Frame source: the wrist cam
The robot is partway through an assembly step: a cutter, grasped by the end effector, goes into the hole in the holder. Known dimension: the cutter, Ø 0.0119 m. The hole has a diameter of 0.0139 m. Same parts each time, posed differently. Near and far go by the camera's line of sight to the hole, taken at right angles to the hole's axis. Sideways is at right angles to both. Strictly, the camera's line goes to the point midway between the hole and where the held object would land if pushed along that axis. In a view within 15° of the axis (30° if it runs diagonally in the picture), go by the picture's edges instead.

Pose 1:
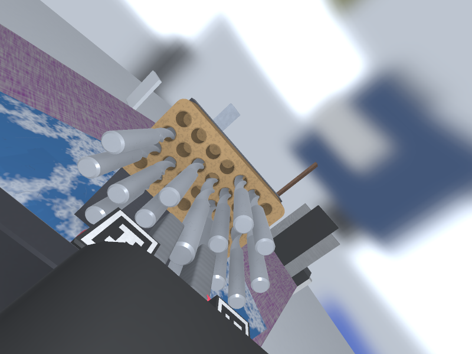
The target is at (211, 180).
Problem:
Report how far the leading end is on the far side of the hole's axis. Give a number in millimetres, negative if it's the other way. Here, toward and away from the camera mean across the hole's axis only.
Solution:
0.0
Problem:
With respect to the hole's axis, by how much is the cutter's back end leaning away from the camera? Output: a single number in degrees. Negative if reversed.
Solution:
0
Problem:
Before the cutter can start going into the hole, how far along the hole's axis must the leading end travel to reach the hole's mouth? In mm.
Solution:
Can't tell exactly at this size: roughly 0 to 10 mm. A closer look would settle it.

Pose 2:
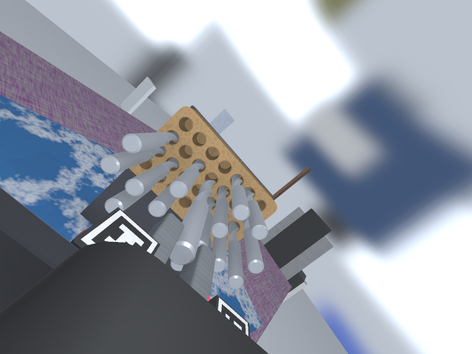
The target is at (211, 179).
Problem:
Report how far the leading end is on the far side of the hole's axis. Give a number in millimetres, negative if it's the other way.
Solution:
-2.0
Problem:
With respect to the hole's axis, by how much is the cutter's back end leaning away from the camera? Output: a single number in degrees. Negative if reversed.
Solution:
0
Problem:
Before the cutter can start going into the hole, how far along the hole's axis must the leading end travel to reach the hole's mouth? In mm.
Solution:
Can't tell exactly at this size: roughly 9 to 31 mm. A closer look would settle it.

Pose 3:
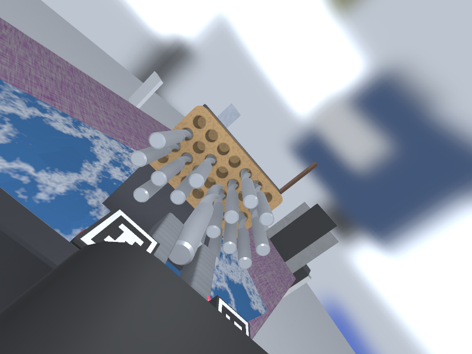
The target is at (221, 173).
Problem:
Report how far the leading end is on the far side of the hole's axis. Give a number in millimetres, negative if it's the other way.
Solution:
4.4
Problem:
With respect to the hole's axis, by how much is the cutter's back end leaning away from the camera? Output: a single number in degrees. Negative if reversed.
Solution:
-3
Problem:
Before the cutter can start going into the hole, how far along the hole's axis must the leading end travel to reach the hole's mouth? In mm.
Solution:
Can't tell exactly from nearly end-on: roughly 28 to 51 mm. A look from the side would settle it.

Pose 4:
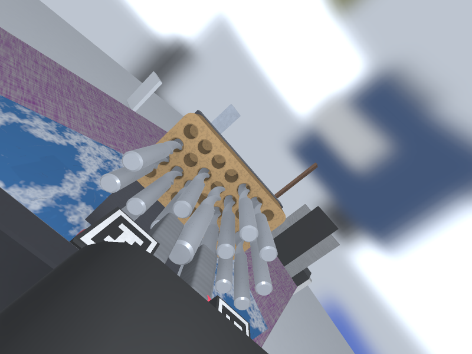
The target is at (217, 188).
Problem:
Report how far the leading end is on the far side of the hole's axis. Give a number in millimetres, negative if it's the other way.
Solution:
-3.4
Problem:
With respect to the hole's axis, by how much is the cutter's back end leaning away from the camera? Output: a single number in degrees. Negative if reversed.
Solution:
-4
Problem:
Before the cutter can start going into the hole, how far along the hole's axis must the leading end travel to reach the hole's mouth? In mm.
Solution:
Can't tell exactly at this size: roughly 0 to 20 mm. A closer look would settle it.

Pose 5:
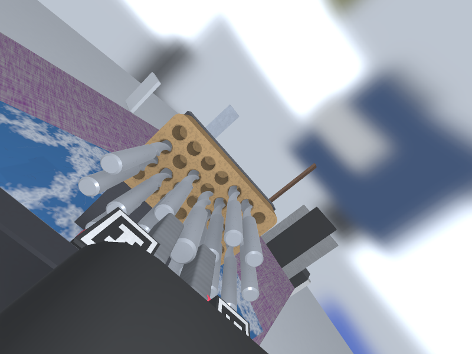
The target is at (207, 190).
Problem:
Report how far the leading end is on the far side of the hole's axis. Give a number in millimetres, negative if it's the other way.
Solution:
1.0
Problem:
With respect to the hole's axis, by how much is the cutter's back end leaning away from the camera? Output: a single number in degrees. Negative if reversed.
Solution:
-8
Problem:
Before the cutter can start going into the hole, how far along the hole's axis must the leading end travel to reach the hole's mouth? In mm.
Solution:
Can't tell exactly at this size: roughly 0 to 17 mm. A closer look would settle it.

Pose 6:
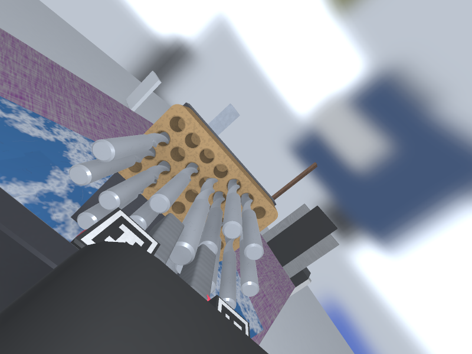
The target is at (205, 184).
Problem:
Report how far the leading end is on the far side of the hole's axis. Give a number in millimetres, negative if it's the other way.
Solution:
-6.7
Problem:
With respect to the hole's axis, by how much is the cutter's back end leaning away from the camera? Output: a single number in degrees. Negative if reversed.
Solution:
0
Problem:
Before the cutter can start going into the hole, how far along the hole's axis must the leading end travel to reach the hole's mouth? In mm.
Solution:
Can't tell exactly at this size: roughly 0 to 12 mm. A closer look would settle it.

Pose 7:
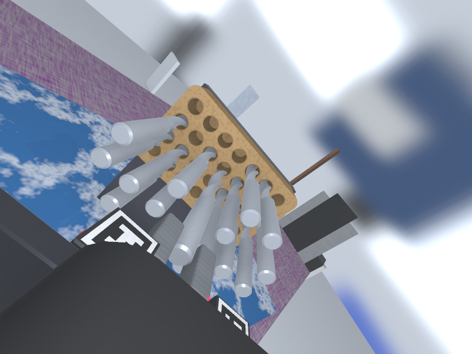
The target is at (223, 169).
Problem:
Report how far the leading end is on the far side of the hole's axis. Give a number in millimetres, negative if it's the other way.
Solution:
3.1
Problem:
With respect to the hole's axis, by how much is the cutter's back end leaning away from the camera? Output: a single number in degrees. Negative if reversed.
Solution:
0
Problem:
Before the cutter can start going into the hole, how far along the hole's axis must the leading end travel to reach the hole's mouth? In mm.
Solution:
Can't tell exactly at this size: roughly 0 to 13 mm. A closer look would settle it.
